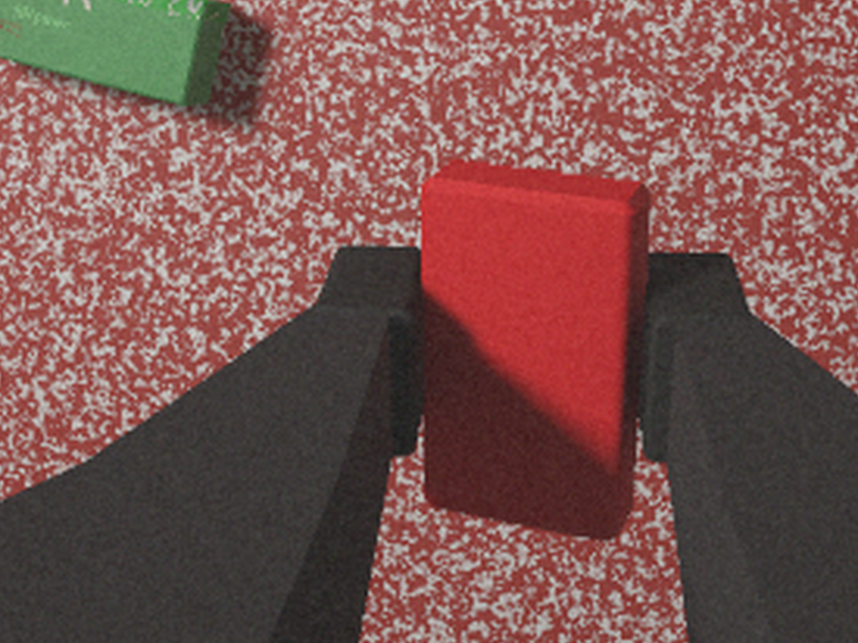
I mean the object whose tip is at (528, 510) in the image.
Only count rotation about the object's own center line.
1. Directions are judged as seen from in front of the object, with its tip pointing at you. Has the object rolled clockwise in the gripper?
no
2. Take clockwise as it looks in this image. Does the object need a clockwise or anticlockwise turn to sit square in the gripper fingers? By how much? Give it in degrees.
18° anticlockwise
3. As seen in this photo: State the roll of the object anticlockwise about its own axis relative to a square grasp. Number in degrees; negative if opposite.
-18
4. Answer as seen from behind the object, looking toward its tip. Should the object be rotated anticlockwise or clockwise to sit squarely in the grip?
anticlockwise
